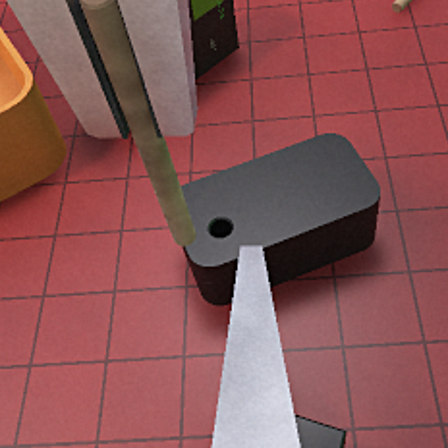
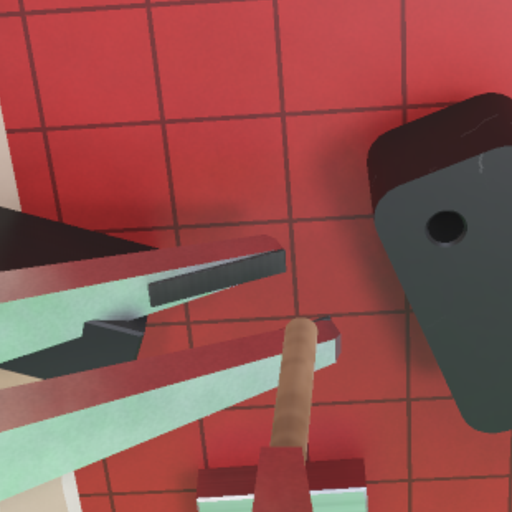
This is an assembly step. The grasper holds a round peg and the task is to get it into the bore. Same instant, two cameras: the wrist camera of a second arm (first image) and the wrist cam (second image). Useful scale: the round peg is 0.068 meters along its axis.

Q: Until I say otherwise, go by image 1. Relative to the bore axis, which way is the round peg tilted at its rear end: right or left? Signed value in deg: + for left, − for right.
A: 1
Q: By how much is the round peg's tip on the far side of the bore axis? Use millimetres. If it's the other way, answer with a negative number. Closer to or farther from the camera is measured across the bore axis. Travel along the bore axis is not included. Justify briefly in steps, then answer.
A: Image 1: leading end at (185, 236), bore at (220, 227)
Image 2: leading end at (301, 329), bore at (446, 228)
Let g be the gap along the axis, d the offset away from image 1's camera, and s the offset to the right in image 1
s ≈ -9.5 mm
In image 1 it looks -0.3 mm out along the axis: 0.57 g + 0.82 d + 0.04 s = -0.3
In image 2 it looks -25.9 mm across the axis (right is positive): 1.0 d + 0.03 s = -25.9
Solving: g = 37.0 mm, d = -25.6 mm
=> -25.6
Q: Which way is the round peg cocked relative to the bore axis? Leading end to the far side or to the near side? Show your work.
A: If it were straight, the round peg would be seen about 35° from end-on
It's seen about 31° from end-on
Its rear end leans 35 - 31 = 4° to the near side, so its leading end points to the far side
=> far side
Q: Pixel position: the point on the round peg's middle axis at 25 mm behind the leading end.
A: (162, 174)
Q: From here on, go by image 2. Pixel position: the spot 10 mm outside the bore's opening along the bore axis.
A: (452, 255)
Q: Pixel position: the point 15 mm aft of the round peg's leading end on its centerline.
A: (295, 384)
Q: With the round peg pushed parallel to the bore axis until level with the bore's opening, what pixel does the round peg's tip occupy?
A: (299, 220)
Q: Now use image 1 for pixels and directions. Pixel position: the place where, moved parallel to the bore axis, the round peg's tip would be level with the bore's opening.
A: (207, 310)
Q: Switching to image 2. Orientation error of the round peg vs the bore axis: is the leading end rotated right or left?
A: right
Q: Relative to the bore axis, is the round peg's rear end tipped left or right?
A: left
